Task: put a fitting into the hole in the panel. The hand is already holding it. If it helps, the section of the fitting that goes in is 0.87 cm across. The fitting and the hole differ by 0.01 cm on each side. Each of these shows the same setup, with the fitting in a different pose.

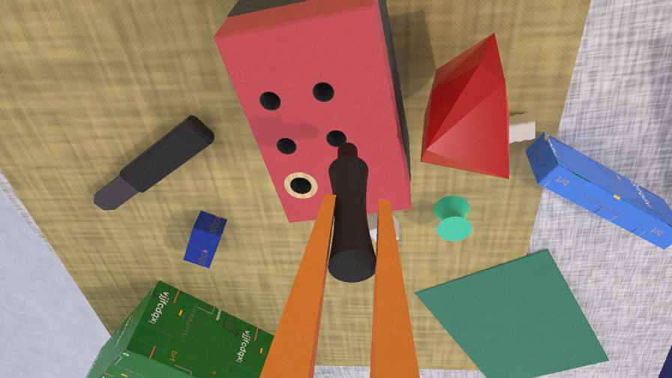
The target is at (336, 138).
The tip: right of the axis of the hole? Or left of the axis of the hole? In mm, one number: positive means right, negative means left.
6

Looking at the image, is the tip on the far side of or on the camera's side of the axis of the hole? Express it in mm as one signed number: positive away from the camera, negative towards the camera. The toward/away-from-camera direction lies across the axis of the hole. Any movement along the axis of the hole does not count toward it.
-5

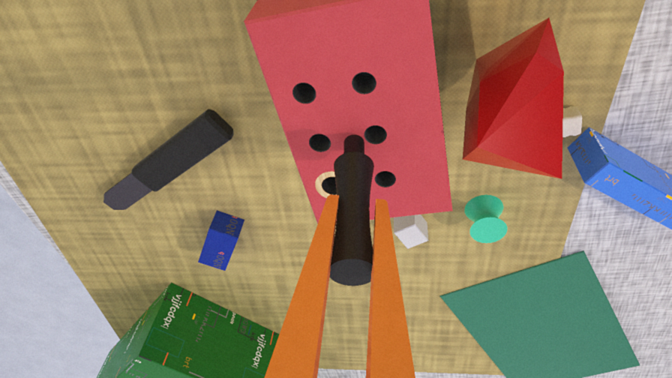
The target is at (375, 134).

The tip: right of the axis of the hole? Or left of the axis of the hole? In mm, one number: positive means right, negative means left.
-9

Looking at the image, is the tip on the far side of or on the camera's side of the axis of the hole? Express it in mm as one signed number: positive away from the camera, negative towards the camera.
4

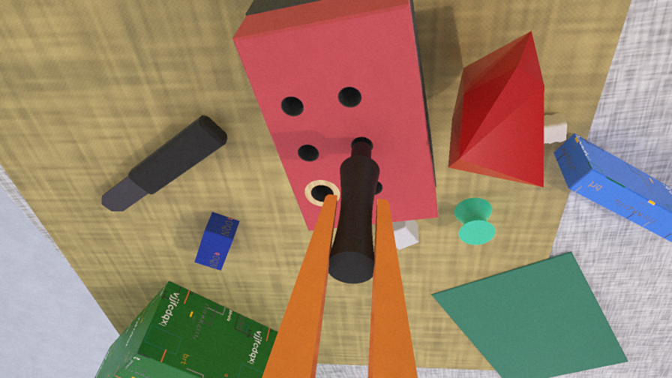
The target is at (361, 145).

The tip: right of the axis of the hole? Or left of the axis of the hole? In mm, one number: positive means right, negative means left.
0

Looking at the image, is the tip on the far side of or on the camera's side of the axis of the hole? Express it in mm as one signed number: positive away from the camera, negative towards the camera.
0
